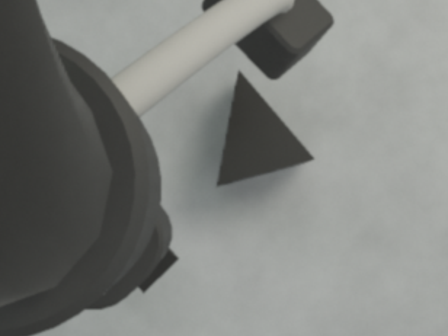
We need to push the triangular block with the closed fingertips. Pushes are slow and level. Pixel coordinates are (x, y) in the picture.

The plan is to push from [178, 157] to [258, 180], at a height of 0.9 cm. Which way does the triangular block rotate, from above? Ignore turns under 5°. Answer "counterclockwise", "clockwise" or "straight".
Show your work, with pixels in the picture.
In the picture, it goes mostly right.
The center of mass is at [254, 141].
The push's line passes below the center of mass.
Pushing right, below the center of mass, turns it counterclockwise.
Answer: counterclockwise
